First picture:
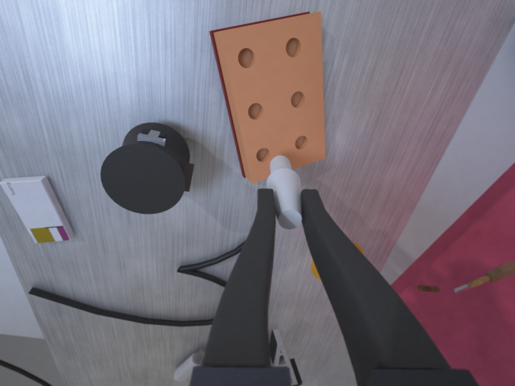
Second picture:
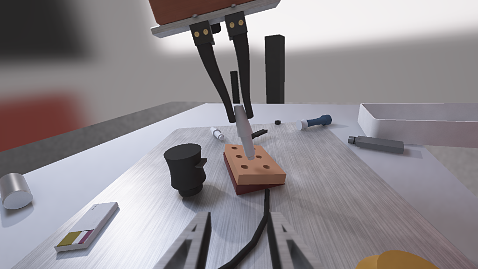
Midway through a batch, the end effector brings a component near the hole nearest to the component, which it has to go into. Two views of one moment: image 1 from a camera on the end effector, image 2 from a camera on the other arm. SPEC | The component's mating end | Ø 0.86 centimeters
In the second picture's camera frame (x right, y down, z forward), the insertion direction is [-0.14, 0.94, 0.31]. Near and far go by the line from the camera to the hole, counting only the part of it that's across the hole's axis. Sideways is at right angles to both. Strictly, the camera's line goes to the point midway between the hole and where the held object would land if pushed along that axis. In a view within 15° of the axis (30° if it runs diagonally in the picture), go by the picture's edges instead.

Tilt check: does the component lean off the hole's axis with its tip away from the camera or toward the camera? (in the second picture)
away
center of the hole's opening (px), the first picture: (263, 155)
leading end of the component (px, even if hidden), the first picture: (279, 161)
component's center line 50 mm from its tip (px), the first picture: (286, 201)
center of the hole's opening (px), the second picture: (244, 166)
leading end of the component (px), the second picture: (251, 158)
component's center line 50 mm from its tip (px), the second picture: (241, 118)
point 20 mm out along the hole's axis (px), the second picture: (247, 151)
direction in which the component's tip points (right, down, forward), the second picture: [0.24, 0.91, 0.34]
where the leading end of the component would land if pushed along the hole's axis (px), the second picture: (249, 167)
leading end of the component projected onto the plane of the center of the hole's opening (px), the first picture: (271, 155)
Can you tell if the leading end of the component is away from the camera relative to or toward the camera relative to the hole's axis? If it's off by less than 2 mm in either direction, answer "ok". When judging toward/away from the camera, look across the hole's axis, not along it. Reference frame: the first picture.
away
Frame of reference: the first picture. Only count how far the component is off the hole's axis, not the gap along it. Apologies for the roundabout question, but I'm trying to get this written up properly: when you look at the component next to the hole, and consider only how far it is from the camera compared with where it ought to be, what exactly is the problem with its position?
It's too far from the camera
